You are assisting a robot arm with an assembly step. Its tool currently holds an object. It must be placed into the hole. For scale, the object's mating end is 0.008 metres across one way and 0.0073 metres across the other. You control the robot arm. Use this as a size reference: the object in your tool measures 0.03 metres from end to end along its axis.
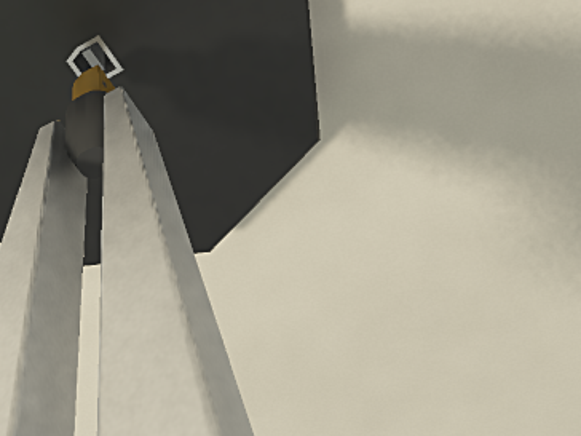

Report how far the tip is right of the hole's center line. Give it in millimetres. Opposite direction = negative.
+0.4
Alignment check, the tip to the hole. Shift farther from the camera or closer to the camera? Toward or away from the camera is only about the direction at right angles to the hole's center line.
Farther
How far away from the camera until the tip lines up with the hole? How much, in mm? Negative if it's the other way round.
+0.7
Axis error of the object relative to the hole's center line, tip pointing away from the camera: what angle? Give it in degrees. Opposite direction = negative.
+1
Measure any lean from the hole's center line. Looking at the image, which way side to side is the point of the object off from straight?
Left
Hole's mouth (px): [93, 62]
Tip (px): [93, 85]
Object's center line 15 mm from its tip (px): [94, 120]
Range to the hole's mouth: 18.6 cm
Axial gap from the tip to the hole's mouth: 11.4 mm
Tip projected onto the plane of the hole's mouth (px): [95, 60]
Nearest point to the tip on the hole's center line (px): [91, 87]
